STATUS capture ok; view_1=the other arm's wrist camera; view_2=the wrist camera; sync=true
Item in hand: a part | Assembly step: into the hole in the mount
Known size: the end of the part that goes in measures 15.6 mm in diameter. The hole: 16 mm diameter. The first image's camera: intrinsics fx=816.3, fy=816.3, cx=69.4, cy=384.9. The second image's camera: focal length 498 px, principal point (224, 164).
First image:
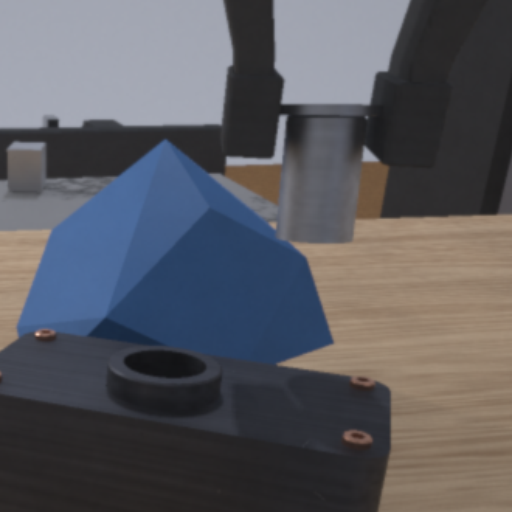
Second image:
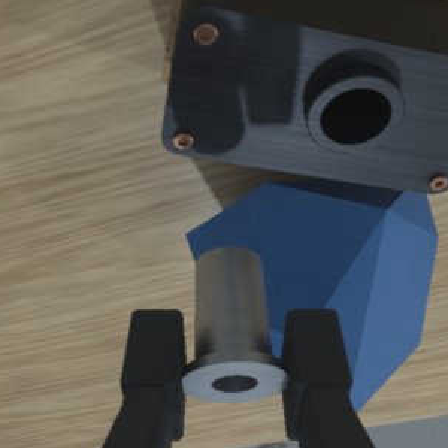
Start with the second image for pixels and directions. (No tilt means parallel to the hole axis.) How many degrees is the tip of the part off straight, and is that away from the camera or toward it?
3.7°, toward the camera

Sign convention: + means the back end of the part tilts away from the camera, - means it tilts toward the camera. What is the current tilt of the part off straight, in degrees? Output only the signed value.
+3.7

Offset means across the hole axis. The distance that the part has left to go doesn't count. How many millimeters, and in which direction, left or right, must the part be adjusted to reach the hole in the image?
33.1 mm, right

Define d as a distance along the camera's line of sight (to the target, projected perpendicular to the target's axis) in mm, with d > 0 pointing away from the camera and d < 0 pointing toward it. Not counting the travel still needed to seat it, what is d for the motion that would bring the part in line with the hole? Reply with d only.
-20.6
